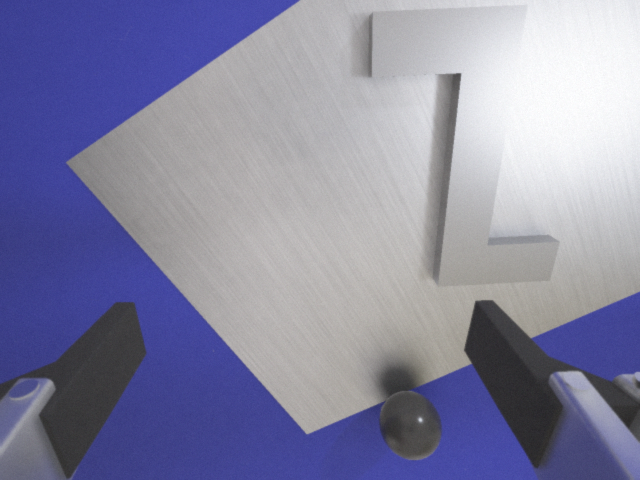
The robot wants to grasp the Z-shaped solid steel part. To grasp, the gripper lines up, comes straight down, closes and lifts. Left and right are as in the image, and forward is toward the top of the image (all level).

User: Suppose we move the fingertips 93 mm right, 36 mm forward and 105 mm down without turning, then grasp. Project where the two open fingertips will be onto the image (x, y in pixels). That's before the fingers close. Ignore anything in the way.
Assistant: [388, 144] and [567, 146]

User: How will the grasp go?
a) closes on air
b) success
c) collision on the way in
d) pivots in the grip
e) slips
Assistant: b

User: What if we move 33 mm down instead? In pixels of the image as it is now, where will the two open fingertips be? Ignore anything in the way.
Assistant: [178, 273] and [434, 273]

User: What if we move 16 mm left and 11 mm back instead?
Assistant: [93, 359] and [411, 355]

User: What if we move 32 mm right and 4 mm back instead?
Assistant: [250, 337] and [567, 334]

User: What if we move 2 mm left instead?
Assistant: [134, 329] and [462, 326]

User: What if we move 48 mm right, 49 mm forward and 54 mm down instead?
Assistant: [302, 132] and [552, 135]

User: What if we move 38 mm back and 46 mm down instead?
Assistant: [201, 333] and [414, 331]

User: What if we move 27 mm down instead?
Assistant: [173, 281] and [438, 280]
